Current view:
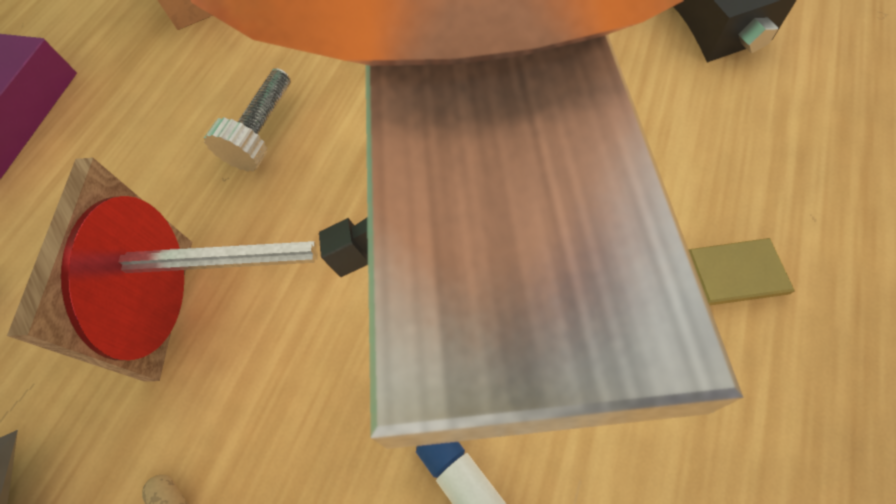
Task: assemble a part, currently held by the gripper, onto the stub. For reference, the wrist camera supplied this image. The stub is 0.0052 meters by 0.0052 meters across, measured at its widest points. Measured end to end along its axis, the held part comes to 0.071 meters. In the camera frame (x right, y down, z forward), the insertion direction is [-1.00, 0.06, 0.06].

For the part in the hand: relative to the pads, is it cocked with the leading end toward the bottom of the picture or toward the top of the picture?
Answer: Down
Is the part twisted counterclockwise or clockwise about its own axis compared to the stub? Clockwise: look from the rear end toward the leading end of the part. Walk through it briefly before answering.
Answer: Across its leading end, its midline runs from [318, 244] to [339, 265]
Matched to the stub, that would run from [319, 247] to [338, 262]
So it's rolled about 13° clockwise
Answer: Clockwise
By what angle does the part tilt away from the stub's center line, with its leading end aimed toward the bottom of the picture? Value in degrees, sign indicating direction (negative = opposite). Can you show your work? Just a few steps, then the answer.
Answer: Leading end at [329, 255]
10 mm back along its center line: [364, 238]
If it were straight, that would be at [368, 252]
The difference has a component of 14.5 px toward the top of the picture
At about 3.99 px/mm, that's 14.5 / 3.99 = 3.6 mm
Its rear end leans asin(3.6 / 10) = 21° that way, so its leading end points toward the bottom of the picture
Answer: 21
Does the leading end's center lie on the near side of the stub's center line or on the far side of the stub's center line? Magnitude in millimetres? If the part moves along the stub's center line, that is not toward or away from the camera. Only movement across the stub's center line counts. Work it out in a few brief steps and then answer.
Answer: Leading end at [329, 255], stub at [314, 252]
Gap along the axis ≈ 5.1 mm
Pushed straight on, it lands at [309, 256]
Its miss has a component of 5.2 px to the near side
Scale that way ≈ 1.3 px/mm
Offset = 5.2 / 1.3 = 4.0 mm
Answer: Near side, 4.0 mm
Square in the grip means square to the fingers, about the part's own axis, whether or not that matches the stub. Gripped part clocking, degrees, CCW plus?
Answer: -10°
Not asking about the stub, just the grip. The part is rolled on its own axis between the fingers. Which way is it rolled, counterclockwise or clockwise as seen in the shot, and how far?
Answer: Clockwise, 10°
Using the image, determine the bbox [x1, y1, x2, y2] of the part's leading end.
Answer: [317, 230, 340, 279]
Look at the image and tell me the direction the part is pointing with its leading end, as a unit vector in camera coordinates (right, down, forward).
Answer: [-0.90, 0.41, 0.12]
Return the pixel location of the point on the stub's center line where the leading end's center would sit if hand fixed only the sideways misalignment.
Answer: [333, 250]
